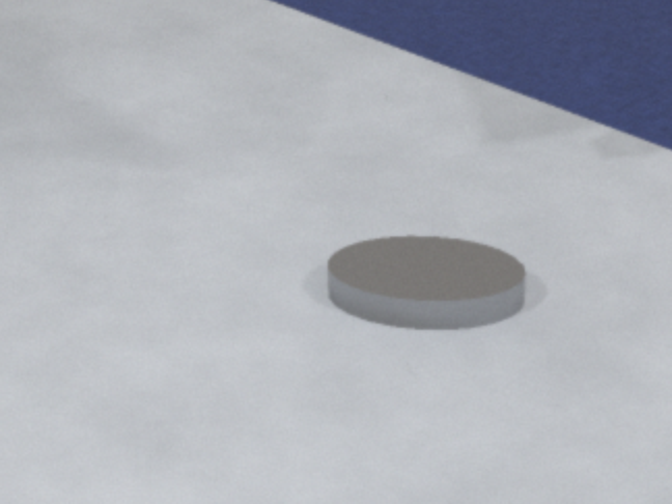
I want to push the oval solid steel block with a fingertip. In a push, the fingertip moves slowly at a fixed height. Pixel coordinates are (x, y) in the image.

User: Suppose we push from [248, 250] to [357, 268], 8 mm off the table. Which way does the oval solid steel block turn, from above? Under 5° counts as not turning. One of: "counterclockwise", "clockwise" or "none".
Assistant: none
